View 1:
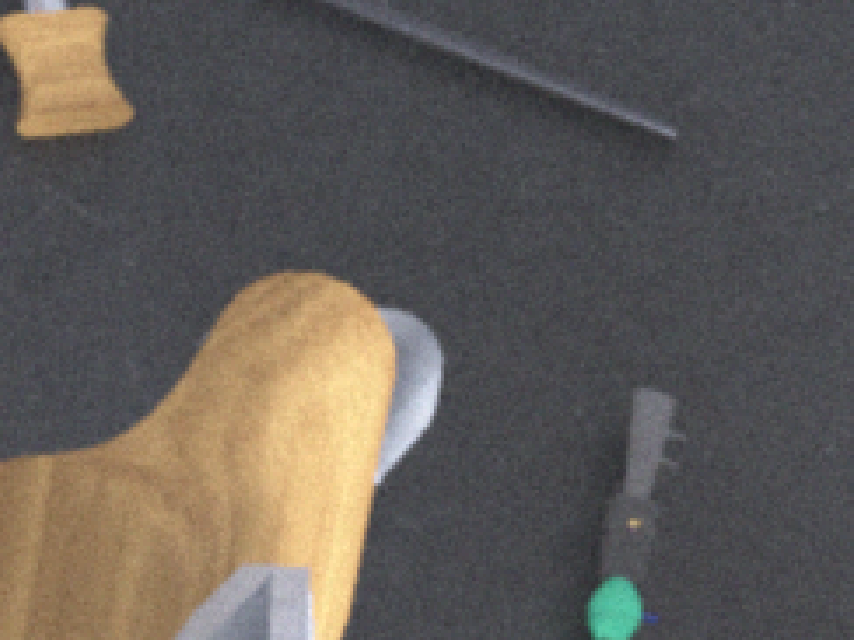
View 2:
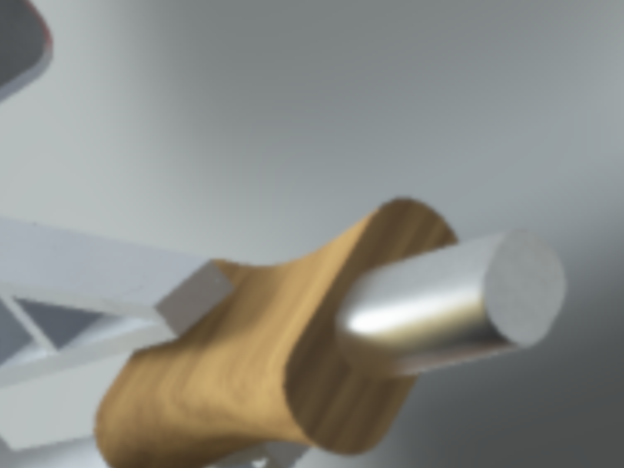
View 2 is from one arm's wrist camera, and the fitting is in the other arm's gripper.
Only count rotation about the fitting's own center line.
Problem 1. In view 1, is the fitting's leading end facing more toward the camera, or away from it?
away
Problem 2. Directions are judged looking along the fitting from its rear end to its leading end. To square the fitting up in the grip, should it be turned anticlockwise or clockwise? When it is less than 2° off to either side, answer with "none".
anticlockwise
